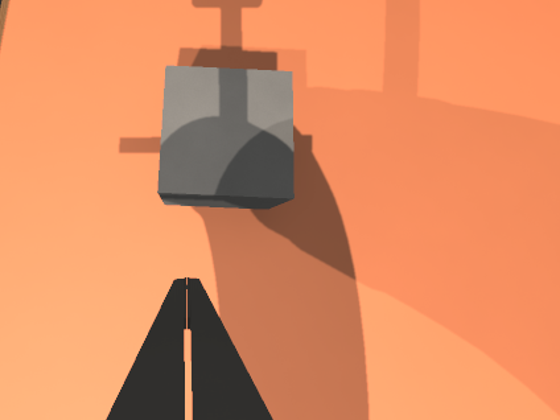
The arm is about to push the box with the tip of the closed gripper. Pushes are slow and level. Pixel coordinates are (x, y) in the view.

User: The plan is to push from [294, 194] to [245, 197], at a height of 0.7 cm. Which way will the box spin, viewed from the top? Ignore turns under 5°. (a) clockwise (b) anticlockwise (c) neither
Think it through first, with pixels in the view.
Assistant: In the view, it goes mostly left.
The center of mass is at [221, 145]. Projected to the push's height, it's at [218, 155].
The push's line passes below the center of mass.
Pushing left, below the center of mass, turns it clockwise.
Answer: a
